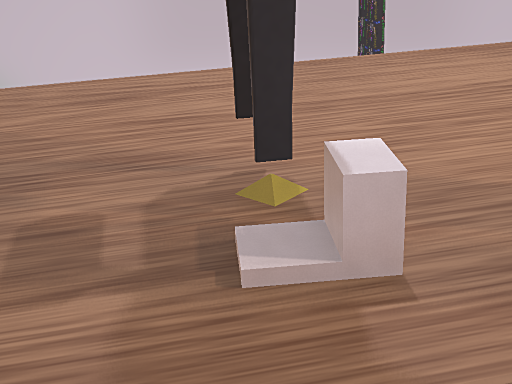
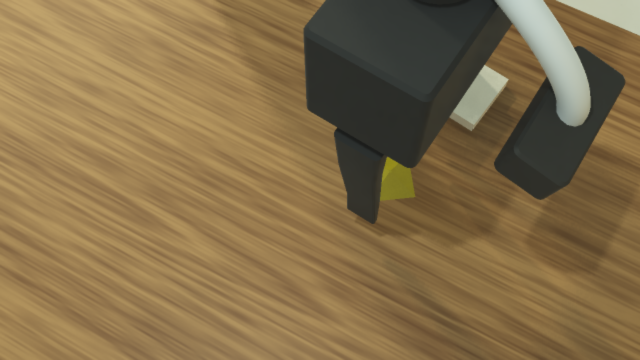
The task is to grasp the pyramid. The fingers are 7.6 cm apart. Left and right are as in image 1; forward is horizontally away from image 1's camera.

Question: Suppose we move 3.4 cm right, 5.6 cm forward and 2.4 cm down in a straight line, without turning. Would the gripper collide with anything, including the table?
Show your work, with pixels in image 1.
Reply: Path of the gripper's tip: (261, 135) to (313, 142)
Height above the table: 3.4 cm to 0.9 cm
Nothing is in the way.
Answer: No.
